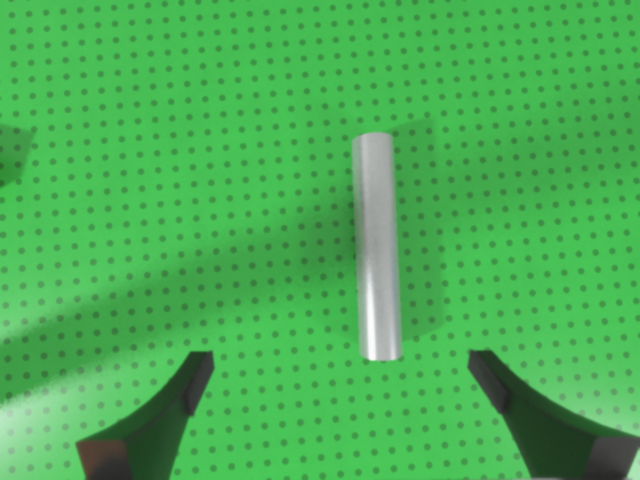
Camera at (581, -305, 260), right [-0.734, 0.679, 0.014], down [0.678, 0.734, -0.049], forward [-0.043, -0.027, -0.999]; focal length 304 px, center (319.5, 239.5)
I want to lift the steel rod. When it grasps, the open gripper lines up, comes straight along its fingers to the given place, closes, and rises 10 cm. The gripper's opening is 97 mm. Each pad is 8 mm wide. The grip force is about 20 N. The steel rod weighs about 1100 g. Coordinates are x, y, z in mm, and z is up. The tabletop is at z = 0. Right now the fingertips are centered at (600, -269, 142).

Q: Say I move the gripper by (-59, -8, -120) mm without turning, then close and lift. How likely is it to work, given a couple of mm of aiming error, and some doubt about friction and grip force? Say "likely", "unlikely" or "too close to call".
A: too close to call

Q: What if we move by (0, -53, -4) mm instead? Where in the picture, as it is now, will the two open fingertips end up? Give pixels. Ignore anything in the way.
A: (128, 256) and (372, 257)

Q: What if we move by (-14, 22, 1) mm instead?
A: (281, 377) and (536, 376)

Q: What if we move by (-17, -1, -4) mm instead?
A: (246, 324) and (490, 323)

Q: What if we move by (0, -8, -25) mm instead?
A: (220, 327) and (428, 326)

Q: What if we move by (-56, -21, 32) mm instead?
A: (274, 205) and (609, 206)

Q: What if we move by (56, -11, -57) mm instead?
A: (161, 379) and (334, 378)

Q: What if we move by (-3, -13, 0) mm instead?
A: (198, 328) and (451, 327)

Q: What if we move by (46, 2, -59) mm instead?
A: (189, 383) and (360, 382)
